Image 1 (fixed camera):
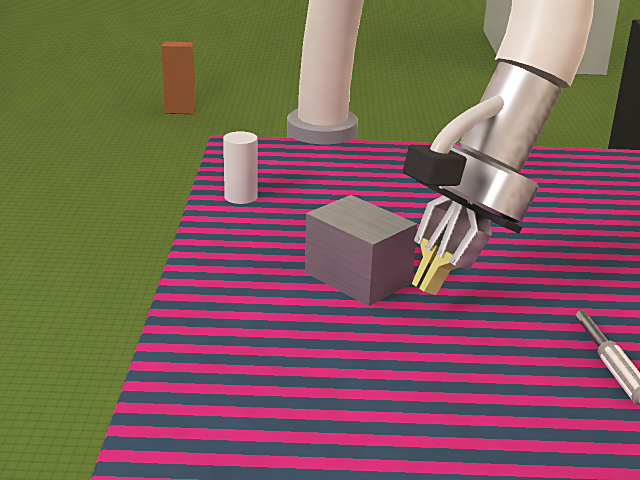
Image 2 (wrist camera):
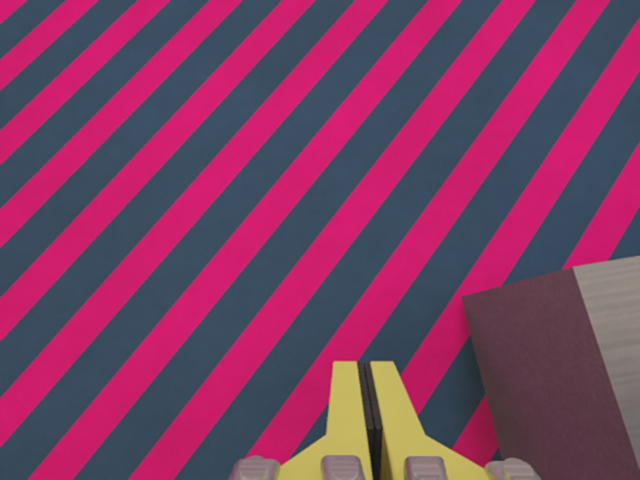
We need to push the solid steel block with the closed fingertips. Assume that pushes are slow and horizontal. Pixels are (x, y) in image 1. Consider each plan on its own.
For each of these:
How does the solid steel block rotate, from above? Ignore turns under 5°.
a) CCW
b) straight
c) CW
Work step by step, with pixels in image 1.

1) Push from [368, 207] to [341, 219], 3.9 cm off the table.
Center of mass: [359, 248]
Looking along the push, its line passes 4.0 cm right of the center of mass.
Pushing on the right turns it counterclockwise.
Answer: a

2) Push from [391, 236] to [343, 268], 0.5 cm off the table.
Center of mass: [359, 248]
Looking along the push, its line passes 1.5 cm right of the center of mass.
Pushing on the right turns it counterclockwise.
Answer: a
